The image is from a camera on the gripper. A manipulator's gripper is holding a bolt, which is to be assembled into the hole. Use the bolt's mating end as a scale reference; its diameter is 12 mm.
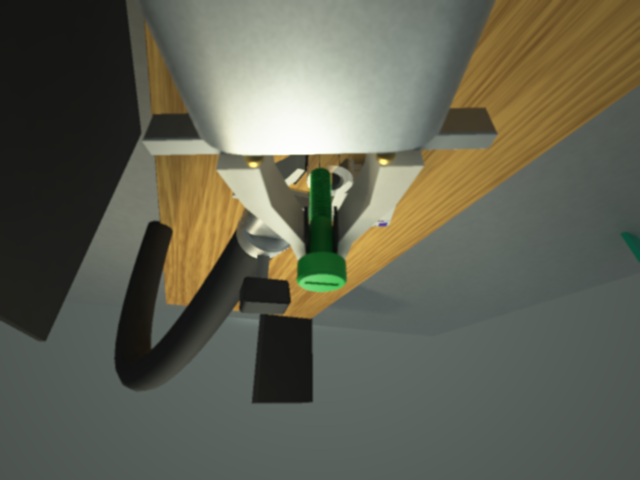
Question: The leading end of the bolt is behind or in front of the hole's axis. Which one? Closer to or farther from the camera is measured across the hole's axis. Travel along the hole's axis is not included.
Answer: in front
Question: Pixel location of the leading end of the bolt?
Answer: (320, 174)
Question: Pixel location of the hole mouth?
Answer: (330, 182)
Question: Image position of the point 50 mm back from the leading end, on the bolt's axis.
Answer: (321, 251)
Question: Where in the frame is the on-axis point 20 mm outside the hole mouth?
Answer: (331, 209)
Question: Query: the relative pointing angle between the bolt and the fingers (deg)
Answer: 88.3 degrees
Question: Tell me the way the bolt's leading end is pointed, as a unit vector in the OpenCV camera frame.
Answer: [-0.01, -0.86, 0.51]
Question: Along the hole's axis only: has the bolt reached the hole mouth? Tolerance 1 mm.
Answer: yes
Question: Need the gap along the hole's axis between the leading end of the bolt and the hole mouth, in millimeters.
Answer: 0.8 mm
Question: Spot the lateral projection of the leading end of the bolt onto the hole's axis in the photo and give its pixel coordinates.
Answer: (330, 183)
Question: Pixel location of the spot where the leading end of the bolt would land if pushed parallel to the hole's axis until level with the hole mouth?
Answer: (320, 173)
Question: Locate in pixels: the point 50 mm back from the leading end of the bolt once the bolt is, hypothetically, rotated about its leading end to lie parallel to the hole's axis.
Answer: (321, 253)
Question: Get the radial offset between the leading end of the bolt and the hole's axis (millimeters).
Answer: 9.4 mm
